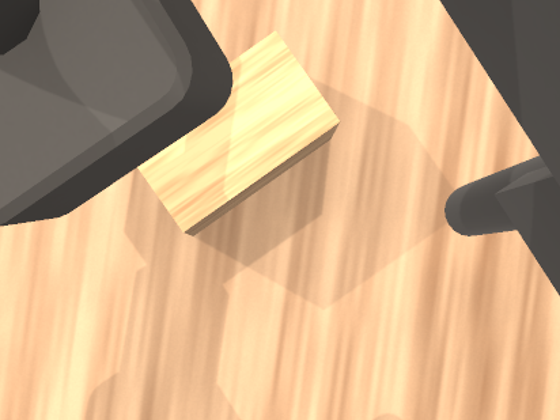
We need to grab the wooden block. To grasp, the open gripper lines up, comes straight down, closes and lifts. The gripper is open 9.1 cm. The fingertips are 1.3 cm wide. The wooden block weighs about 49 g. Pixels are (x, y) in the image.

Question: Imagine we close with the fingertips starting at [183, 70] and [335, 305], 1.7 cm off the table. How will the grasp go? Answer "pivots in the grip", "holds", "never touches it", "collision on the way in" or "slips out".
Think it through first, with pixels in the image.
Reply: Way in: clear.
The fingers overlap it by 2.5 cm from their tips.
Width at the pads: 3.3 cm
Once gripped, the pads press on it head-on.
Weight: about 49 g
Center of mass: [231, 140], 0.1 cm horizontally from the middle of where it's gripped
The pads can hold that.
Answer: holds
